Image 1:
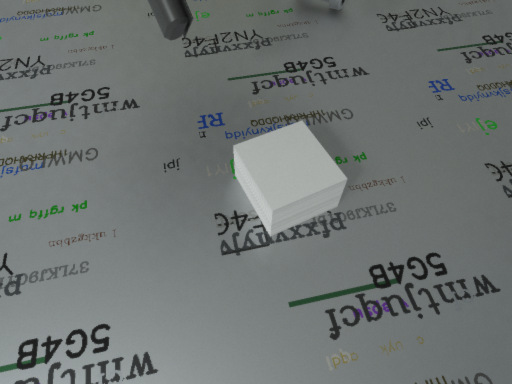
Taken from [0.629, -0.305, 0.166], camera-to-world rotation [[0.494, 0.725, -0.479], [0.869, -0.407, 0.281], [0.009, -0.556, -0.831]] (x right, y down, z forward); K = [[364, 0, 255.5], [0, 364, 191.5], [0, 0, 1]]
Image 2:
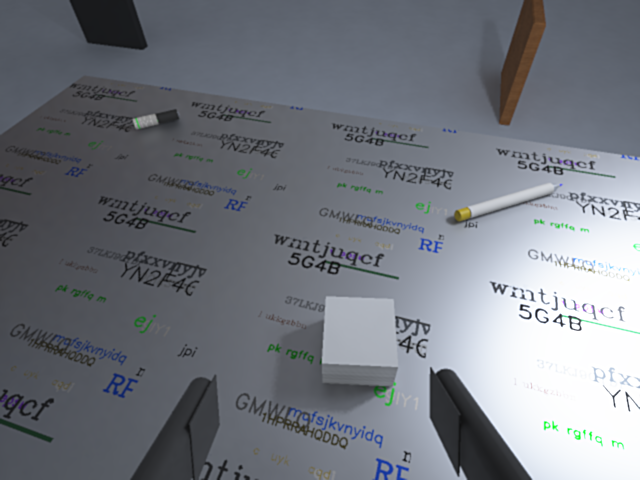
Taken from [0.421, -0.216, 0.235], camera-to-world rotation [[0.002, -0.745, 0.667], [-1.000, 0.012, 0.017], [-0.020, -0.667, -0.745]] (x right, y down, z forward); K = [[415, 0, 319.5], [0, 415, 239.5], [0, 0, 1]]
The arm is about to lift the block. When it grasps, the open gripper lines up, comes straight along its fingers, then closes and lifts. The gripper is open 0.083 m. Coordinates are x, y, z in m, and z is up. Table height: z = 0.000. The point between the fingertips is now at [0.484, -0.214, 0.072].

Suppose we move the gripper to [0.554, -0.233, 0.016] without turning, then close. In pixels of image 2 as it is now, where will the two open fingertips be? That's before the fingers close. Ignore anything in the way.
[287, 319] and [424, 314]

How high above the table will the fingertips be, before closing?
0.016 m

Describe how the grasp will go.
It's held firmly, and lifts cleanly.

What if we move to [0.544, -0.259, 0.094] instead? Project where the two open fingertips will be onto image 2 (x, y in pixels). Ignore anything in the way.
[329, 246] and [514, 240]

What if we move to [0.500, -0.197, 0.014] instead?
[212, 412] and [370, 407]
